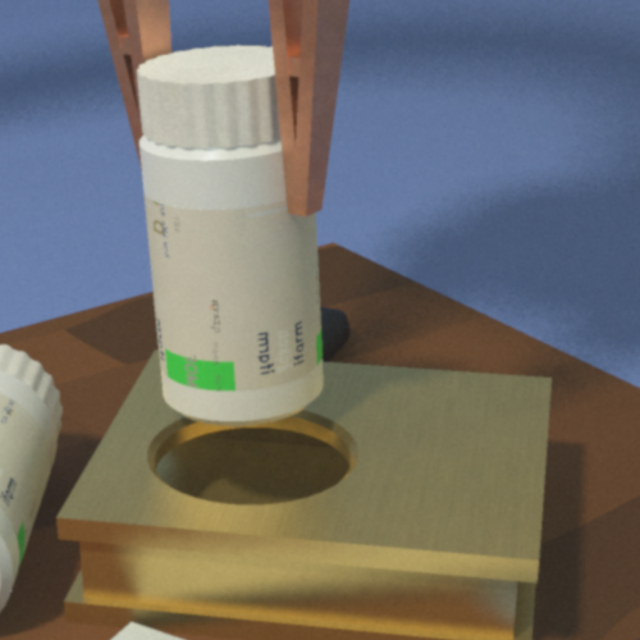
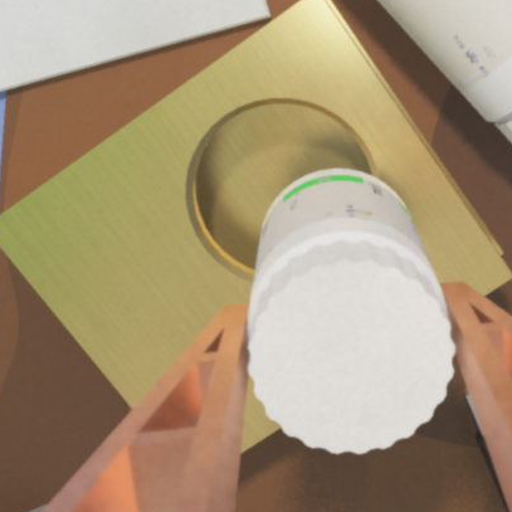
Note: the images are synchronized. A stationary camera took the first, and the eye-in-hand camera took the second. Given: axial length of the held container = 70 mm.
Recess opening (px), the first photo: [252, 451]
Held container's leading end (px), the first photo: [243, 396]
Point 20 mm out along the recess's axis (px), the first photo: [251, 363]
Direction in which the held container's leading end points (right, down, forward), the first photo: [0.06, 0.89, 0.46]
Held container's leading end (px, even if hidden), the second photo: [337, 242]
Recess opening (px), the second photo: [283, 195]
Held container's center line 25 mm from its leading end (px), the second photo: [342, 275]
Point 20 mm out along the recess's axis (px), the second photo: [275, 217]
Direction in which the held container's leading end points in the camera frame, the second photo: [-0.08, -0.25, 0.96]
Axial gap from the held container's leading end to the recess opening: 5.2 mm
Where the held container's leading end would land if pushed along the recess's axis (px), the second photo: [338, 236]
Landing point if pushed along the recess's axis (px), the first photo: [244, 417]
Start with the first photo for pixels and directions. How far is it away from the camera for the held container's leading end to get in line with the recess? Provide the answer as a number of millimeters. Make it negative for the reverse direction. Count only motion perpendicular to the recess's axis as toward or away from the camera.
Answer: -15.4
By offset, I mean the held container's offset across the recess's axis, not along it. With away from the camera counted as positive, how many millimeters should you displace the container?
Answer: -15.4 mm
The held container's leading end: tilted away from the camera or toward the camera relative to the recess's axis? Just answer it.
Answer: Toward
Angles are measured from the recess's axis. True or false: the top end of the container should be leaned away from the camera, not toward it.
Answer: False
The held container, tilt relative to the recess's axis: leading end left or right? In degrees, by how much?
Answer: Right, 2.7°
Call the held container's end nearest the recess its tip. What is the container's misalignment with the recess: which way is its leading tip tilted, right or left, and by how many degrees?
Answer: Right, 2.7 degrees
